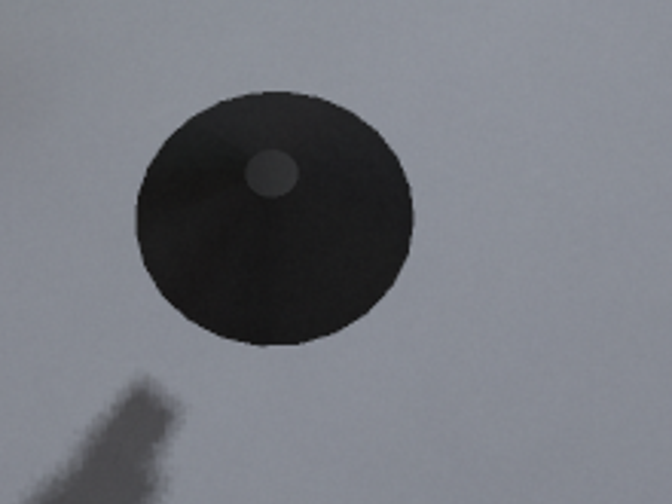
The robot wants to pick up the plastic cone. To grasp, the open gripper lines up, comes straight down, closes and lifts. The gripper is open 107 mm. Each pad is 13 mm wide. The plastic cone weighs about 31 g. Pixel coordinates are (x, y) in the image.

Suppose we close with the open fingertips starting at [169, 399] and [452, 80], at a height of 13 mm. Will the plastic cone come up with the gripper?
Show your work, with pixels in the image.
Way in: clear.
The fingers overlap it by 5 mm from their tips.
They meet a corner or a slope.
That's too steep for friction to hold.
Answer: No.
